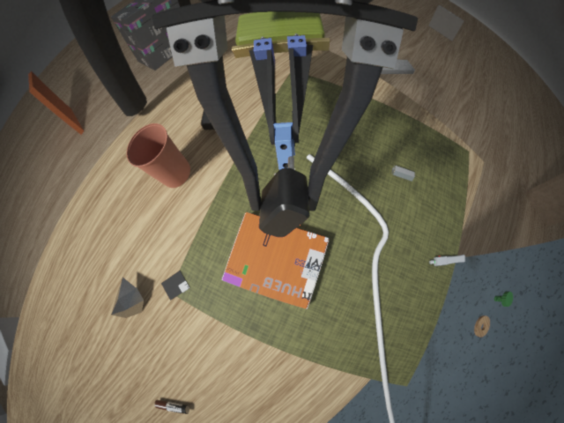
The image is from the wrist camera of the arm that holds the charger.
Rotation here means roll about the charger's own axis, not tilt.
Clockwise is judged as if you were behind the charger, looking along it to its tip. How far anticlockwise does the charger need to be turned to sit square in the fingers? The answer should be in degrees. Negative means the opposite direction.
+31

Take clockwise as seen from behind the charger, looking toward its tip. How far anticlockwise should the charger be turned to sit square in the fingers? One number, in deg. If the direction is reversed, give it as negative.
+31
